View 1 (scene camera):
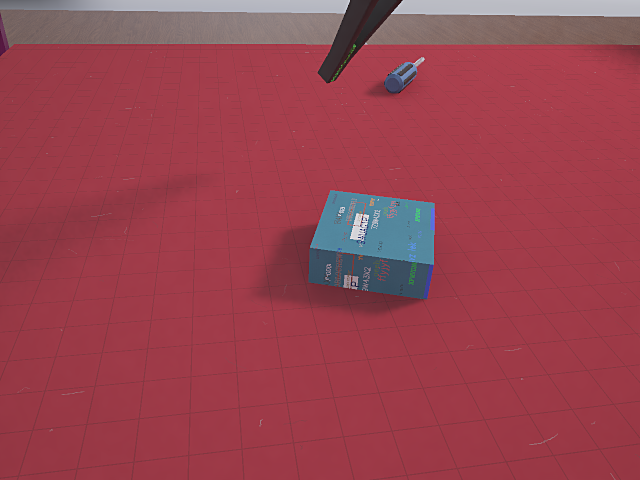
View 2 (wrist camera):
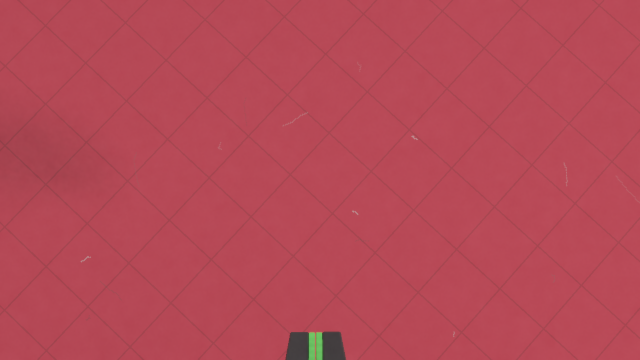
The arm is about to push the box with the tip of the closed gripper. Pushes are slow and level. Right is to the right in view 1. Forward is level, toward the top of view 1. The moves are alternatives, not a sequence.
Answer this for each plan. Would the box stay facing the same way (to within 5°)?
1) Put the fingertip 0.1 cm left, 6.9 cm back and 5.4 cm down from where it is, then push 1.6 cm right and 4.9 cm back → No.
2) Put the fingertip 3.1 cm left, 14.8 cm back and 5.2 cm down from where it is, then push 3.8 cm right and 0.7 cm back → No.
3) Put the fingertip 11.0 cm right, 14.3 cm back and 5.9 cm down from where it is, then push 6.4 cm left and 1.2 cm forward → Yes.
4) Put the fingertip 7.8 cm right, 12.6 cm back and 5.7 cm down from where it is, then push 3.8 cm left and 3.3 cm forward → No.
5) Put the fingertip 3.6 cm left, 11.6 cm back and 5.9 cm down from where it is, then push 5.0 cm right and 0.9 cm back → Yes.
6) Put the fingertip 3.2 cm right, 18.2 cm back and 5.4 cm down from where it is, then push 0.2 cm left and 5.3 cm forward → Yes.
